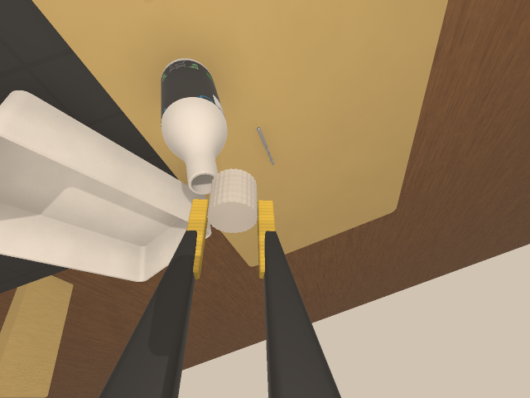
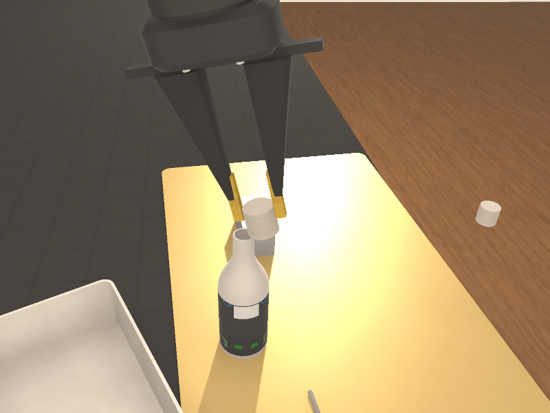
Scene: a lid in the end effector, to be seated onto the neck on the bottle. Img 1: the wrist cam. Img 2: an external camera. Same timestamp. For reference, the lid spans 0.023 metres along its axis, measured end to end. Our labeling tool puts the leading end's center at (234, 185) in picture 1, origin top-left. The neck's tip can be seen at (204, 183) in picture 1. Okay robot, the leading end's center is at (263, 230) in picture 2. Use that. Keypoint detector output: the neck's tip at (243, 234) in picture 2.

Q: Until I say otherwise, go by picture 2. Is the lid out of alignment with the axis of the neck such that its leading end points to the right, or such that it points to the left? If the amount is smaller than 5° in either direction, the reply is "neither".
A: Right
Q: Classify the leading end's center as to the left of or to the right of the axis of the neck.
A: Right
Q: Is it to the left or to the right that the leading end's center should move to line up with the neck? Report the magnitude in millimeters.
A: Left, 16 mm
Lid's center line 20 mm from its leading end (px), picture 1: (232, 213)
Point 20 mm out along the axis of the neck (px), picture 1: (208, 211)
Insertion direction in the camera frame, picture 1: [-0.27, -0.72, 0.64]
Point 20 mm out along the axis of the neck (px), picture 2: (243, 213)
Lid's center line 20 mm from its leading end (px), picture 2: (258, 209)
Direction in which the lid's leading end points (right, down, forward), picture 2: [0.18, 0.82, 0.54]
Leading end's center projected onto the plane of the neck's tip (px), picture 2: (263, 235)
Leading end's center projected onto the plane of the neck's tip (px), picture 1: (232, 179)
